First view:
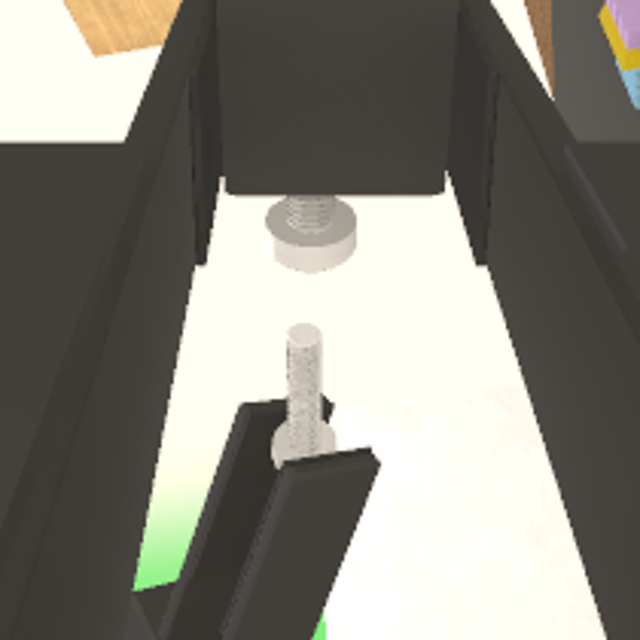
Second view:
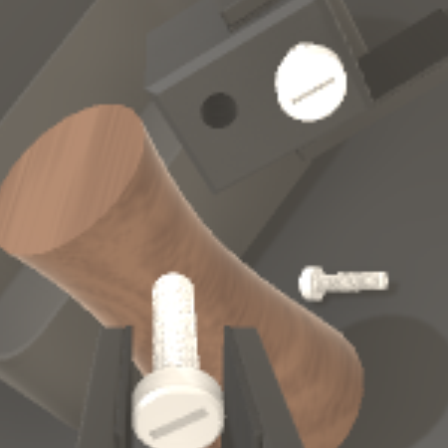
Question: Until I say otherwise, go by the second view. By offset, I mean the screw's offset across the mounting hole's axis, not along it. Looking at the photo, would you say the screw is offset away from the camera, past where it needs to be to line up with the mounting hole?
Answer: Yes
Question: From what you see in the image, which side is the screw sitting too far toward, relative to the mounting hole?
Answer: The left
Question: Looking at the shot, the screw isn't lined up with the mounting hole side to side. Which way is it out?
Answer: Left
